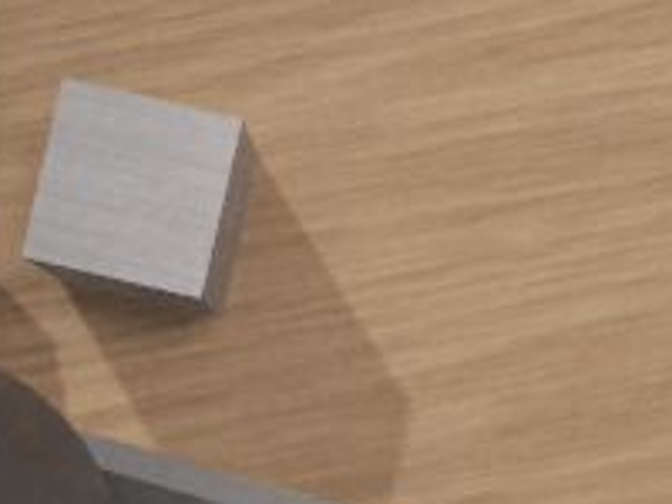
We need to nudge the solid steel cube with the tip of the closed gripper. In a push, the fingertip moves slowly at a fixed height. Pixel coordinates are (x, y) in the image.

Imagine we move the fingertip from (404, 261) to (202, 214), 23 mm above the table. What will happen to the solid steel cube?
It slides along with almost no turn.
